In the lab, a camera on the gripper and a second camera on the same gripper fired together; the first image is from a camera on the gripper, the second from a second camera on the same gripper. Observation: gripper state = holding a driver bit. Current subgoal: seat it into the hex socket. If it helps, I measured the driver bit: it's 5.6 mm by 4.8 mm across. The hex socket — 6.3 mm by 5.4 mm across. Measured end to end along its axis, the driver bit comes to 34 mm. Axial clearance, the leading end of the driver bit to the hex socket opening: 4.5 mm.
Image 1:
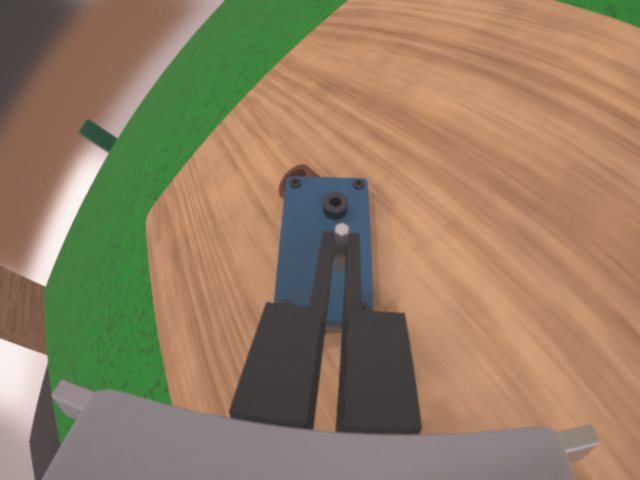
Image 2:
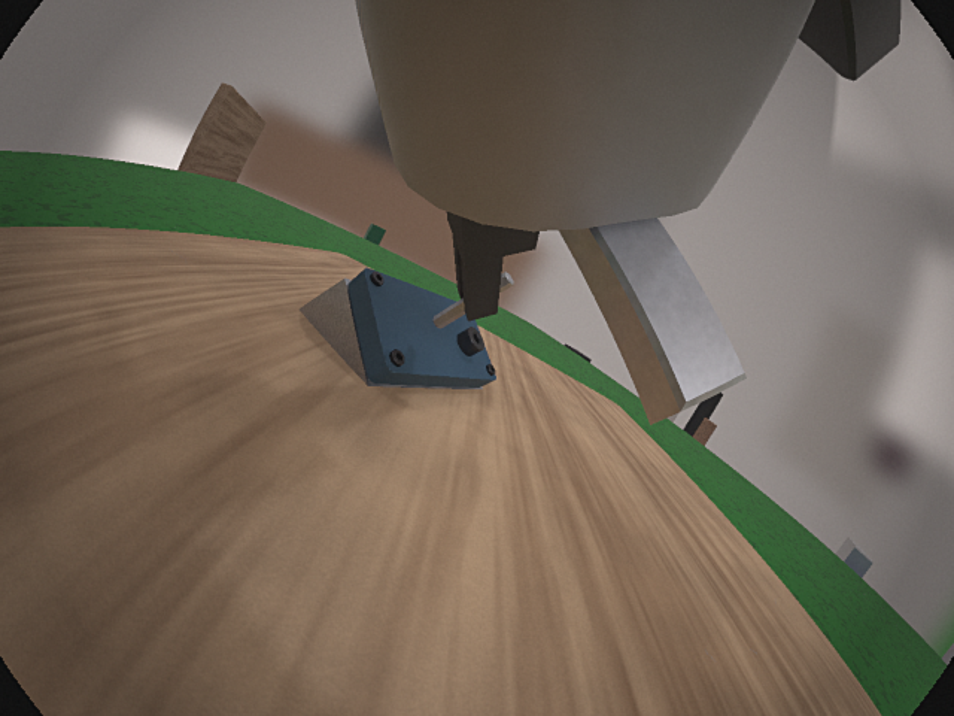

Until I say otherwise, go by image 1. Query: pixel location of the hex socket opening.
[335, 201]
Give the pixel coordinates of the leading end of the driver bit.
[338, 268]
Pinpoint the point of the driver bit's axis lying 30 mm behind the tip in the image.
[341, 234]
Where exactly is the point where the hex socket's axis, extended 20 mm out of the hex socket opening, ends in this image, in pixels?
[336, 176]
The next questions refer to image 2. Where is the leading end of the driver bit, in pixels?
[436, 323]
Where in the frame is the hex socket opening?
[477, 338]
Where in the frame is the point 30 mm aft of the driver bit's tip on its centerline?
[500, 284]
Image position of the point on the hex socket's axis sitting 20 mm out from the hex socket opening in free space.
[511, 319]
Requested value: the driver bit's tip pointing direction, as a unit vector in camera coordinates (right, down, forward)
[-0.80, 0.42, 0.43]
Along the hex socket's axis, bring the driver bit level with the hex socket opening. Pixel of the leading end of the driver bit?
[428, 328]
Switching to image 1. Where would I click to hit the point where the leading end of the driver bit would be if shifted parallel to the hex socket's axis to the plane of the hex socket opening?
[338, 272]
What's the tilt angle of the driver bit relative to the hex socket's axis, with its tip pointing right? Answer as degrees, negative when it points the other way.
0
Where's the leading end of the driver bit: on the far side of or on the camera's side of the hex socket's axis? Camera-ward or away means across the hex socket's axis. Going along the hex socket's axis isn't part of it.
Camera's side
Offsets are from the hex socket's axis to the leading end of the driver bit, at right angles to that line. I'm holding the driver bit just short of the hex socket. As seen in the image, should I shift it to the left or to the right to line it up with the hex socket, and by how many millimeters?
To the left, 3.4 mm
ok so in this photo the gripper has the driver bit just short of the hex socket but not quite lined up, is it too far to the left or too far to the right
too far to the right
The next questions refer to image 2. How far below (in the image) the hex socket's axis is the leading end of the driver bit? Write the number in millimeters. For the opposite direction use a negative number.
-14.5
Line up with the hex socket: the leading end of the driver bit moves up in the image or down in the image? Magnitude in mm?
Down, 14.5 mm
